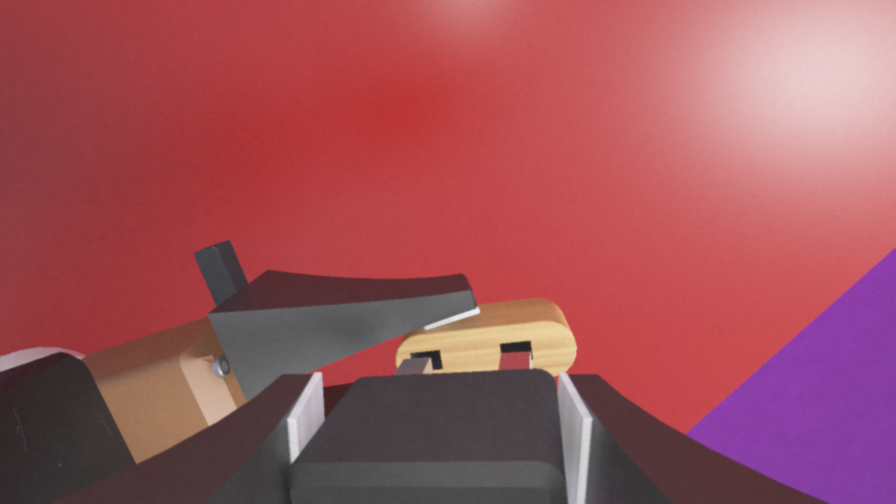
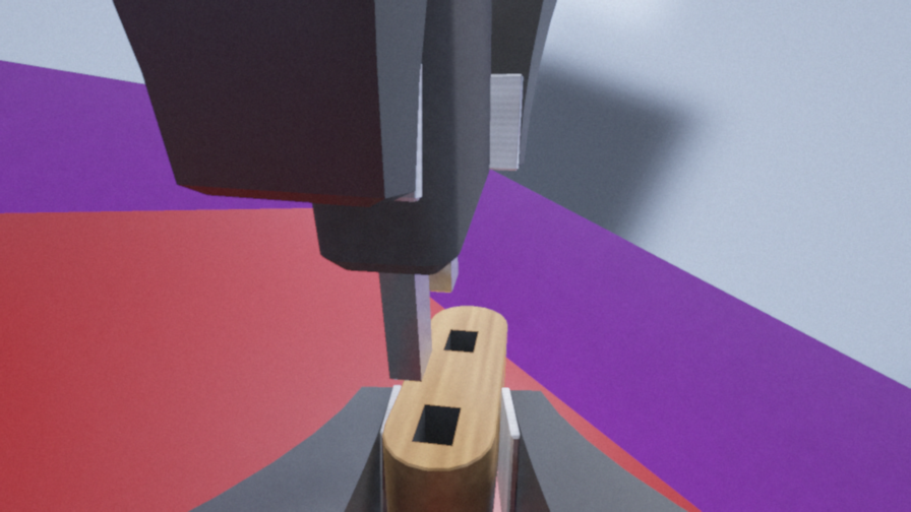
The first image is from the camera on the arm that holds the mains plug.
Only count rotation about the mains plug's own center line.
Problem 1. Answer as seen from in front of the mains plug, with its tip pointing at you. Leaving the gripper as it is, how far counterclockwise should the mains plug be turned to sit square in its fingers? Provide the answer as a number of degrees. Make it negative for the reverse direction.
9
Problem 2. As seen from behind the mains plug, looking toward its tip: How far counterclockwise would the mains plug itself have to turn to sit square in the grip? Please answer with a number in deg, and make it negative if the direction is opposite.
-9
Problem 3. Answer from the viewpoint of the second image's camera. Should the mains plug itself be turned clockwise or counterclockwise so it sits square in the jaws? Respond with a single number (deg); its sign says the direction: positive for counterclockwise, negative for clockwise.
-9
